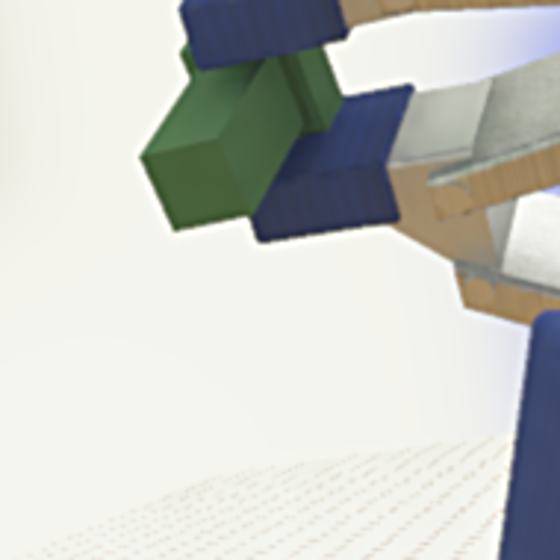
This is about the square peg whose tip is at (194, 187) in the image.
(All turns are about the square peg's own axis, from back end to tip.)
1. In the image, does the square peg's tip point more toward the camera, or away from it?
Toward
